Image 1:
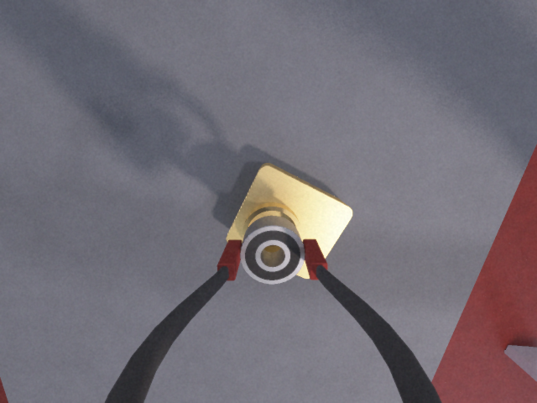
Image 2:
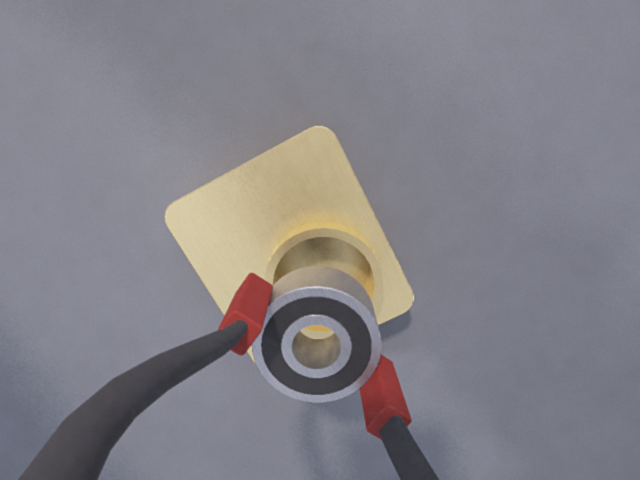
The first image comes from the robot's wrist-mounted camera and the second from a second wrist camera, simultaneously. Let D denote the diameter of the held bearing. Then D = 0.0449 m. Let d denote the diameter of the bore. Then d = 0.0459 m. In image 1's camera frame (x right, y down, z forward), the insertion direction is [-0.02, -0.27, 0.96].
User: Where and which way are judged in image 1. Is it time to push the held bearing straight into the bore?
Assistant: Not yet. Move the held bearing 4.8 mm to the far side. Then guide it straight in.
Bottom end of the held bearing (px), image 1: (272, 242)
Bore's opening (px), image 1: (272, 234)
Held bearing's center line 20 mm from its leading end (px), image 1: (272, 255)
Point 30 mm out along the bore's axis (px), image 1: (272, 251)
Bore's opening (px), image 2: (323, 285)
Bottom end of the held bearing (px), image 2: (317, 319)
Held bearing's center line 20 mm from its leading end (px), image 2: (316, 346)
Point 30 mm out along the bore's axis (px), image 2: (324, 315)
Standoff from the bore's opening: 25.3 mm
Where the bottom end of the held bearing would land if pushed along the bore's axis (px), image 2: (317, 294)
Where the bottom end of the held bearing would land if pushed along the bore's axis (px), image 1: (271, 229)
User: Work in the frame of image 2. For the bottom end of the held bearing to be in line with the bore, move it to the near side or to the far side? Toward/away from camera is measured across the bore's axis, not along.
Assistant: Near side
